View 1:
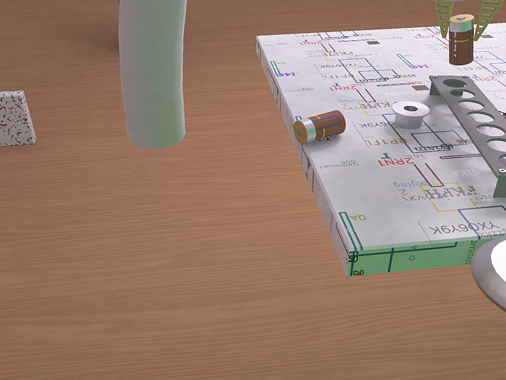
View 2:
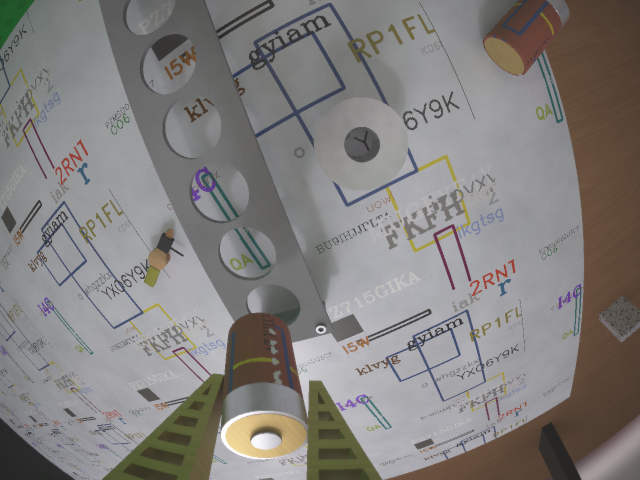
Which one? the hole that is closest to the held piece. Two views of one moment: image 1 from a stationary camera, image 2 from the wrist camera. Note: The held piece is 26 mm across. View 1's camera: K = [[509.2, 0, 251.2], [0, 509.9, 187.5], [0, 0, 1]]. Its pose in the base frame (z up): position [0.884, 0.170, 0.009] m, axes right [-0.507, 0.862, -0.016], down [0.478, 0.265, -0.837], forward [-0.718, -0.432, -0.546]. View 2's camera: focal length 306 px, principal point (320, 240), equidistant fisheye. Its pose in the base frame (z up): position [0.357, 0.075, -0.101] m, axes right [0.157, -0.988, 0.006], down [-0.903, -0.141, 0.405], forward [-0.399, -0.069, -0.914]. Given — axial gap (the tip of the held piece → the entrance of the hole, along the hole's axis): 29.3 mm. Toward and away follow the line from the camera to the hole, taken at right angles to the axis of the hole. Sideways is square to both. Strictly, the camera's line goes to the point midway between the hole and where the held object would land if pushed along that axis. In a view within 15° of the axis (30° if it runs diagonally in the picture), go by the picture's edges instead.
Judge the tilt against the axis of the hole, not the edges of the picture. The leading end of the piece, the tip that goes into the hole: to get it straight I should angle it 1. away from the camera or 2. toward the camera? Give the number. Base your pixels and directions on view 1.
2
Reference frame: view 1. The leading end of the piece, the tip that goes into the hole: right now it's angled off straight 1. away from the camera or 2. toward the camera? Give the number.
1
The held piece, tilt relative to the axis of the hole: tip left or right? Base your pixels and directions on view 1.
right
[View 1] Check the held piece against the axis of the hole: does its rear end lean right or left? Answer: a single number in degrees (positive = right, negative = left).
-11
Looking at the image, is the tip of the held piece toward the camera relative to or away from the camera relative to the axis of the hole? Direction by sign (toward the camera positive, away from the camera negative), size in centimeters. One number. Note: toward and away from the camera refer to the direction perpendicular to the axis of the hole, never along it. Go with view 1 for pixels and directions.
0.54
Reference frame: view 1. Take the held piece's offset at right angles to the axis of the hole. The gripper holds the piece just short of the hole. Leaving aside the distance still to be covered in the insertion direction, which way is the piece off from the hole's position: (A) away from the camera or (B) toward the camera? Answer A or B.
B
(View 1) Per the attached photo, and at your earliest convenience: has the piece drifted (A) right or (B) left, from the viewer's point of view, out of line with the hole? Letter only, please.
A
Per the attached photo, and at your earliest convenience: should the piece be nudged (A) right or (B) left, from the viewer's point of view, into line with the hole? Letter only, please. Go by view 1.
B
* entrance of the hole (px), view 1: (454, 83)
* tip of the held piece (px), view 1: (461, 61)
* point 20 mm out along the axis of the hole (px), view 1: (458, 67)
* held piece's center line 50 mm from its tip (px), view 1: (461, 18)
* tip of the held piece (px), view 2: (259, 338)
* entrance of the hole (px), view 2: (273, 307)
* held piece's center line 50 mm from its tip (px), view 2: (266, 438)
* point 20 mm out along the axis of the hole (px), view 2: (267, 333)
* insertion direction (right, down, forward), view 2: [-0.01, -0.40, 0.91]
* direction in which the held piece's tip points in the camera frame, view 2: [-0.19, -0.32, 0.93]
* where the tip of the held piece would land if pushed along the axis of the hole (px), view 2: (268, 298)
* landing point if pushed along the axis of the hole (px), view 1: (455, 85)
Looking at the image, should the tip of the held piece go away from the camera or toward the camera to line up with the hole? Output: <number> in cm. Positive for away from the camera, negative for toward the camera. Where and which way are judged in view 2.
0.49
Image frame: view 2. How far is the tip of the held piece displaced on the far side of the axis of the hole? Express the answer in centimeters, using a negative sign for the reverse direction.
-0.49
